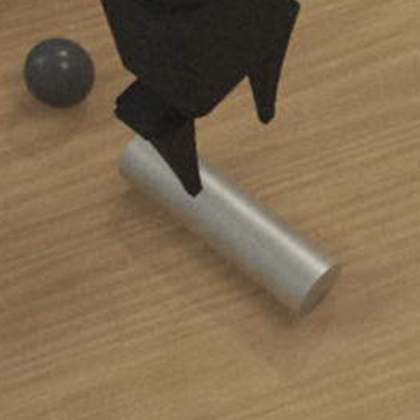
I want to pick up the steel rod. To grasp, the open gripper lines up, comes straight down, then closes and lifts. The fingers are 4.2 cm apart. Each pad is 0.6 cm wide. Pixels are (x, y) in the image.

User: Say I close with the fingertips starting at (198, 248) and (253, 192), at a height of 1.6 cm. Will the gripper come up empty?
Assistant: No
